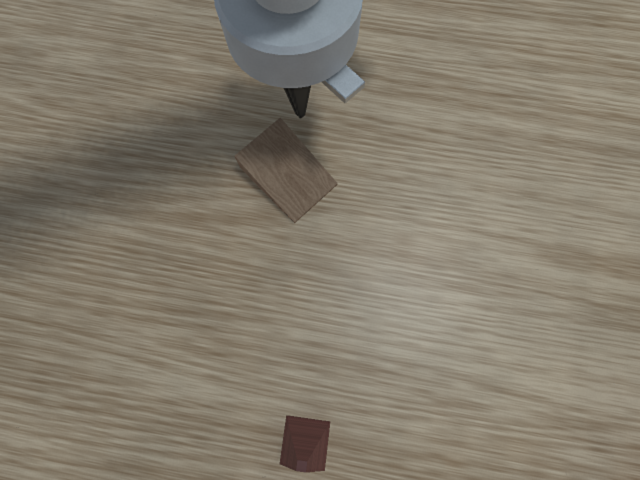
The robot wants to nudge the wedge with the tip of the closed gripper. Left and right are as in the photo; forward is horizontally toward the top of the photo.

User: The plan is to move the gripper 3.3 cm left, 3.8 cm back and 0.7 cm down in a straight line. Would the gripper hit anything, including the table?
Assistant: Yes
